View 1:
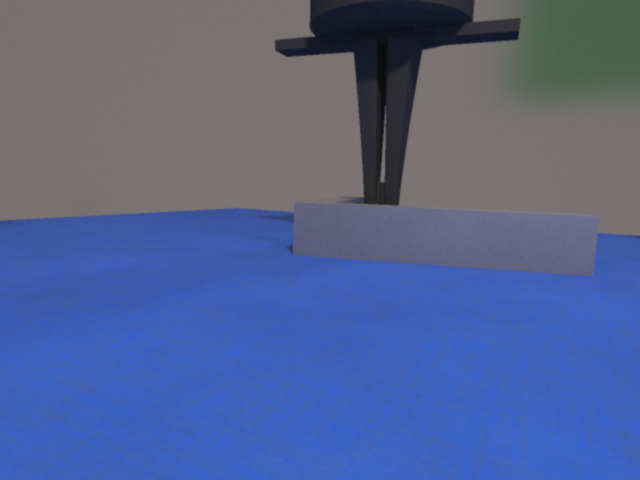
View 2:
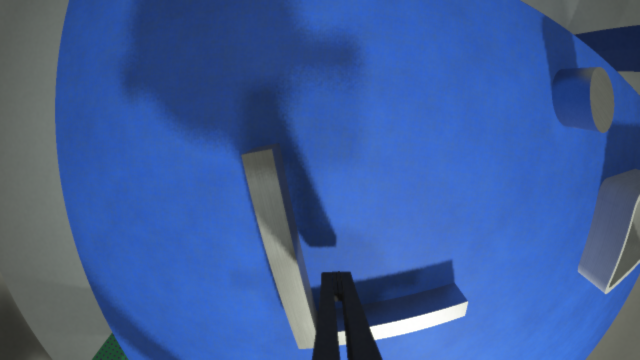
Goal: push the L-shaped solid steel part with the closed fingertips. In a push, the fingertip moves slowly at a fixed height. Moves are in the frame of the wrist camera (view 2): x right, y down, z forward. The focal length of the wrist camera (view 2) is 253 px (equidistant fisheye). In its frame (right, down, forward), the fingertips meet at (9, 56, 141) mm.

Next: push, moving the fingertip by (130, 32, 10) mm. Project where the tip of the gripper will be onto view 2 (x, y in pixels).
(496, 292)

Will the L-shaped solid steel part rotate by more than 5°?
No

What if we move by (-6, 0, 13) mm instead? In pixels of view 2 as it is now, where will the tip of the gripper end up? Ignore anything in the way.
(324, 267)

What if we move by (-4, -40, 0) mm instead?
(329, 208)
